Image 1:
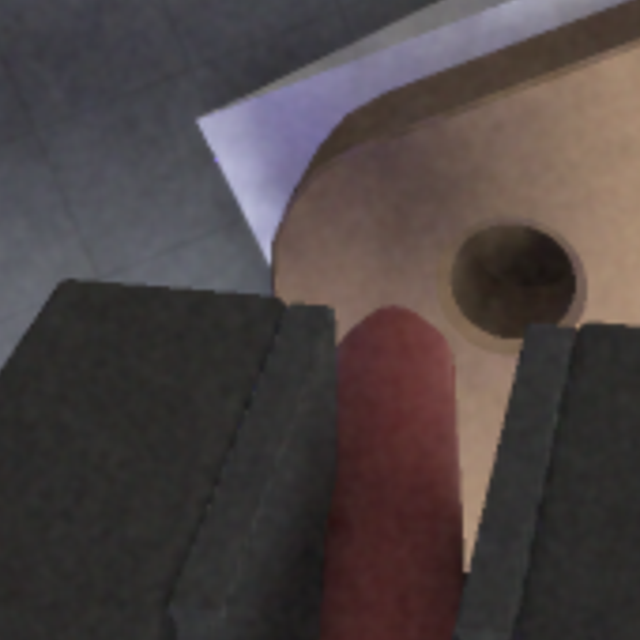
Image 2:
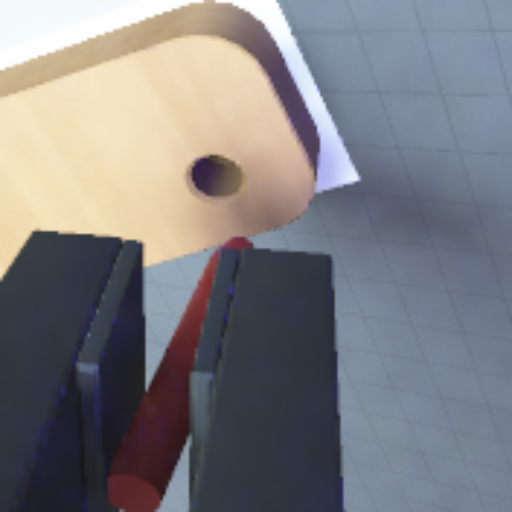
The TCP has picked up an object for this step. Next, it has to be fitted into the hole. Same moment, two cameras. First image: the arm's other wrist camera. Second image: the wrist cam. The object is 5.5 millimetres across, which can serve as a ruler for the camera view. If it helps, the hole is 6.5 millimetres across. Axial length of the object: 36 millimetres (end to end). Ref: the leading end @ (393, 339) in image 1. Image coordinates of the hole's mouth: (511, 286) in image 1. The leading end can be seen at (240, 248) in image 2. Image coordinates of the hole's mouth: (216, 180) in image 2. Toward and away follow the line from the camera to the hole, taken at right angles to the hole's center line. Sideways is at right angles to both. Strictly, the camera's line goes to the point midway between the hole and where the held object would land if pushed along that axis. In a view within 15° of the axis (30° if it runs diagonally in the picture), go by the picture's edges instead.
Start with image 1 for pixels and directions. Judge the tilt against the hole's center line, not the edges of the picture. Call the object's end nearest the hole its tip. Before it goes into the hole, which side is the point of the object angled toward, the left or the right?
It's angled toward the left.
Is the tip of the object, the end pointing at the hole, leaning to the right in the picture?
No
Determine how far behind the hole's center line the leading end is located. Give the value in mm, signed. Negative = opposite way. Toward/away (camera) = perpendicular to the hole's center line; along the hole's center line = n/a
0
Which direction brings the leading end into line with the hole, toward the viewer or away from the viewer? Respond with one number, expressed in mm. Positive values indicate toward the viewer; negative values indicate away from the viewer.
0
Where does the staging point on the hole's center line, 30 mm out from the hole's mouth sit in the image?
(428, 563)
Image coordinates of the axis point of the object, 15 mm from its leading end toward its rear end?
(394, 483)
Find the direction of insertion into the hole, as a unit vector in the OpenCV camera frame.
[-0.03, -0.37, 0.93]
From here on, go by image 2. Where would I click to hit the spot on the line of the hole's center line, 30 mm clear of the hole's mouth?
(175, 353)
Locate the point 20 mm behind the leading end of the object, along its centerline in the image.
(187, 368)
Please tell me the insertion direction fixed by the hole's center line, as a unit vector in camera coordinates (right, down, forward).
[0.02, -0.62, 0.79]
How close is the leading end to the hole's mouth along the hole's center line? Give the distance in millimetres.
11 mm
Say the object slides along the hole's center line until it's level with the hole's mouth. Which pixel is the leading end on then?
(251, 192)
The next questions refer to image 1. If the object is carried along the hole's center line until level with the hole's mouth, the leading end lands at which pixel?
(426, 254)
